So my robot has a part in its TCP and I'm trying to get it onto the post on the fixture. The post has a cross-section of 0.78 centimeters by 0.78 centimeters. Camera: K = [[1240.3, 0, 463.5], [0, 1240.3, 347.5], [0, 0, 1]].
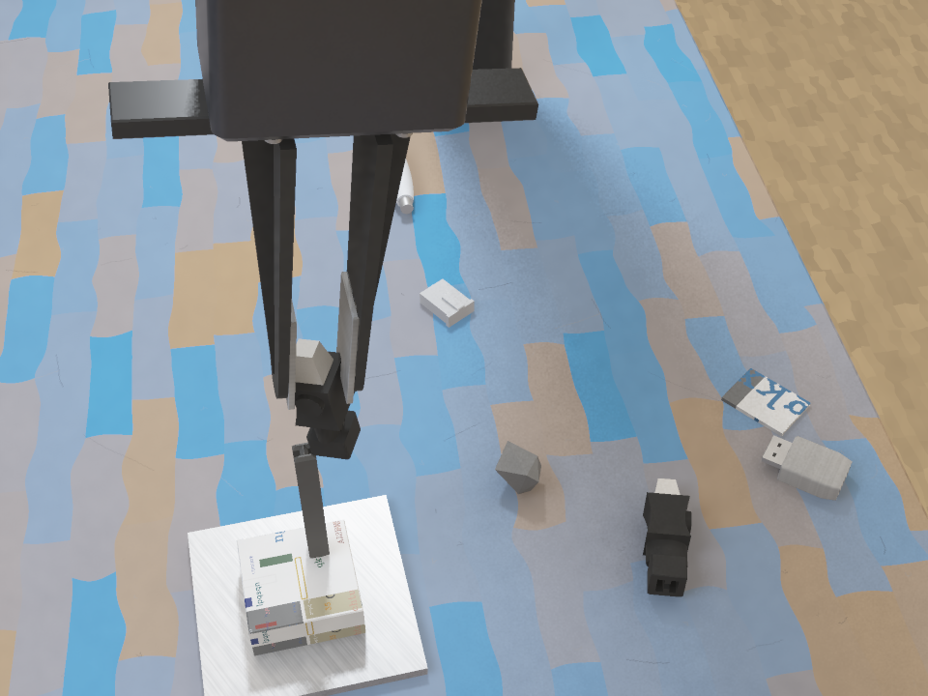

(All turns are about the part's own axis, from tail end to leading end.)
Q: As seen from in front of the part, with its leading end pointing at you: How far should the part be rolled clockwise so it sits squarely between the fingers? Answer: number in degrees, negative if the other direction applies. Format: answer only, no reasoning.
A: +28
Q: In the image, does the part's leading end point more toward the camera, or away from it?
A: Away
